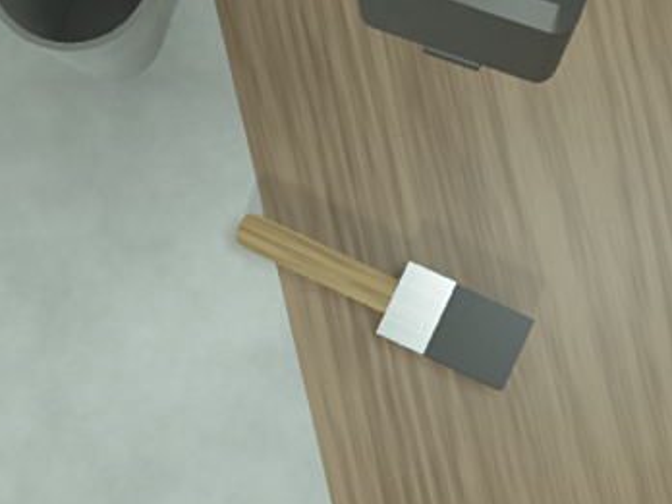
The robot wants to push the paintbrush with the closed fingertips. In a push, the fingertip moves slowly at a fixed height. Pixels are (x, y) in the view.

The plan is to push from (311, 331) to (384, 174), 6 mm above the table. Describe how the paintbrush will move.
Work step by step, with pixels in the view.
In the view, it goes mostly up.
The center of mass is at (399, 300).
The push's line passes left of the center of mass.
Pushing up, left of the center of mass, turns it clockwise.
Answer: It slides, and turns clockwise by about 45° (seen from above).
